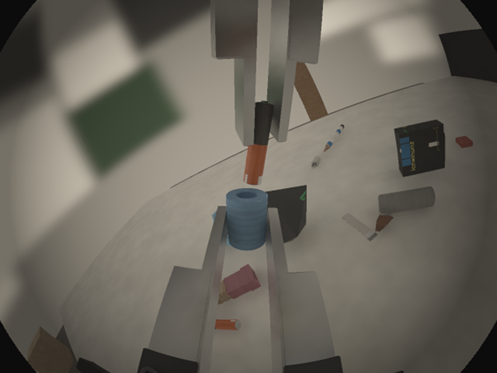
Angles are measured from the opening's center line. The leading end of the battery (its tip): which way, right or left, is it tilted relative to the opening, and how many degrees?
Left, 8°

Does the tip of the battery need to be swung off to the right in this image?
Yes.

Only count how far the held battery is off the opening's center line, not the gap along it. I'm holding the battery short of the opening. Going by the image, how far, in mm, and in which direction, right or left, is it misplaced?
3.1 mm, right

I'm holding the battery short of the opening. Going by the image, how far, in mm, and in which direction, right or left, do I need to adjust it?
3.1 mm, left

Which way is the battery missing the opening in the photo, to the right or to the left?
It's missing it to the right.

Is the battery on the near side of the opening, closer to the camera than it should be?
No

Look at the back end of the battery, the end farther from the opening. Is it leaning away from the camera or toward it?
Toward it

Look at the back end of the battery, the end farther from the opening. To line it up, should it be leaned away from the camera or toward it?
Away
